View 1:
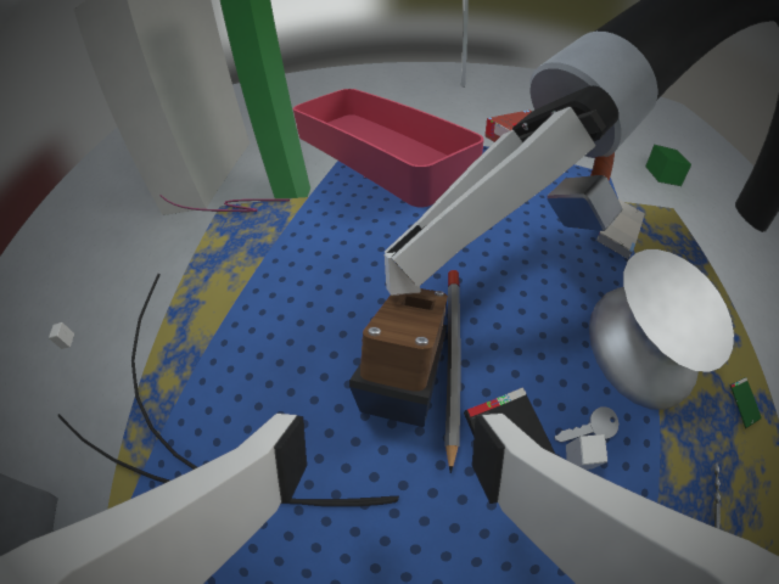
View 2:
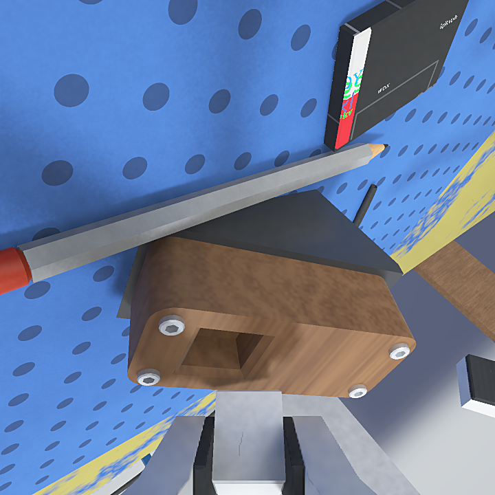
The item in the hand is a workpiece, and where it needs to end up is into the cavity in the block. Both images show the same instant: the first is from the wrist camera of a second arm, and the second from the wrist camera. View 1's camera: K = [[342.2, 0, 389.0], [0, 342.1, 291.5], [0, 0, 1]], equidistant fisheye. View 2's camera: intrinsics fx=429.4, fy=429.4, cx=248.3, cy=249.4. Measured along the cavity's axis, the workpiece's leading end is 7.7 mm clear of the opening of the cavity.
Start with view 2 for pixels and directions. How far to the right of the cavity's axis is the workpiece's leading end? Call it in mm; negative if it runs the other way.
5
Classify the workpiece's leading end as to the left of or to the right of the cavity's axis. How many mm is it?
5 mm right
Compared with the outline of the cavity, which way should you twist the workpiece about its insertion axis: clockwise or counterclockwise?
Twist it clockwise.
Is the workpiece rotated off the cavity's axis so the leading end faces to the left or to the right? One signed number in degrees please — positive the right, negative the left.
9
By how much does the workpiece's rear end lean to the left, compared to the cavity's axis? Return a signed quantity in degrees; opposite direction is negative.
9
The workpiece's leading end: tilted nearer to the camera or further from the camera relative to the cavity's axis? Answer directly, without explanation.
Nearer
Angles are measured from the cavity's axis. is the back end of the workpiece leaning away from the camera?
yes
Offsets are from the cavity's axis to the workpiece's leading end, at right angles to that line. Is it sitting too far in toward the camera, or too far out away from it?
Too far out away from it
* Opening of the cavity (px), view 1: (417, 300)
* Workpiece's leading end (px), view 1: (402, 291)
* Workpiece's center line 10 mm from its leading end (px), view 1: (401, 273)
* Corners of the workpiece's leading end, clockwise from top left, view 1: (387, 289), (413, 287), (419, 292), (391, 295)
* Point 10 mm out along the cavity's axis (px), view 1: (419, 284)
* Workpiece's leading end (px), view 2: (248, 400)
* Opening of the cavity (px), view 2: (222, 355)
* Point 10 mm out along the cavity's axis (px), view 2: (227, 391)
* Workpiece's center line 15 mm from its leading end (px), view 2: (248, 463)
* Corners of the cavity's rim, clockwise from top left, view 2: (201, 332), (265, 339), (241, 375), (181, 371)
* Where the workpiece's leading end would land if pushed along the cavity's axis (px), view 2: (244, 373)
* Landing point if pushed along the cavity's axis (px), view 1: (401, 303)
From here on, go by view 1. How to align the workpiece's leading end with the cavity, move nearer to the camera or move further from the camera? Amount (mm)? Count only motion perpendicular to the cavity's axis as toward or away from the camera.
8 mm further
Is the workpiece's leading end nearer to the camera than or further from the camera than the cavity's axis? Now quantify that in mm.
8 mm nearer
